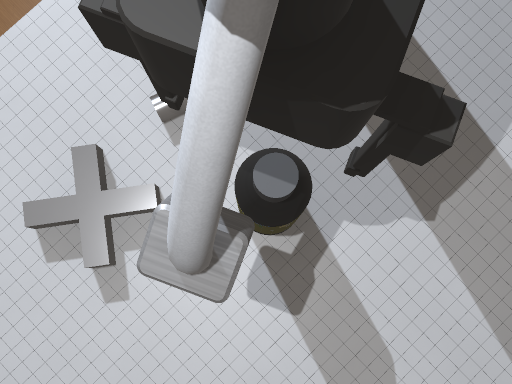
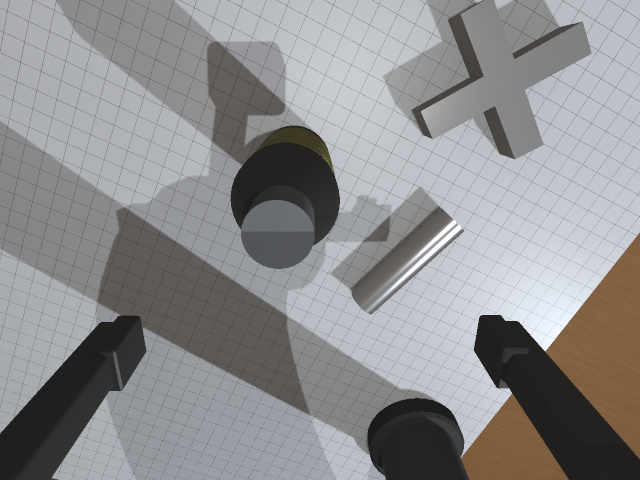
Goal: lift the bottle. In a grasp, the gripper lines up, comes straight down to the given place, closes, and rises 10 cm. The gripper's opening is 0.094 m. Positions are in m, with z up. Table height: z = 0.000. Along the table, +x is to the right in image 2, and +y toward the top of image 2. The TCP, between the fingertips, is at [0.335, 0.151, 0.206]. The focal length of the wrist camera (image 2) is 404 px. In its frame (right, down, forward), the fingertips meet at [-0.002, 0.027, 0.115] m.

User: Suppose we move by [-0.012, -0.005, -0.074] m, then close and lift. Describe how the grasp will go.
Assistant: It slips out as the fingers close.

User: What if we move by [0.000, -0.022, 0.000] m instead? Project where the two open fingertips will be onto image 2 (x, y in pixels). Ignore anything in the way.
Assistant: [155, 396] and [465, 394]

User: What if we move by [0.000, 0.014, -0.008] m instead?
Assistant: [148, 276] and [471, 276]

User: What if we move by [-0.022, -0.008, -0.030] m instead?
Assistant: [118, 305] and [380, 305]

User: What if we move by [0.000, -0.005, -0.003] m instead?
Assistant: [151, 341] and [469, 340]

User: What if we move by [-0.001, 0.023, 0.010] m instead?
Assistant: [109, 276] and [498, 276]

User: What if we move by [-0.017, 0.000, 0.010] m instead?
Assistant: [61, 356] and [424, 355]

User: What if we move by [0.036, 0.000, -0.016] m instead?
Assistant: [277, 304] and [568, 303]
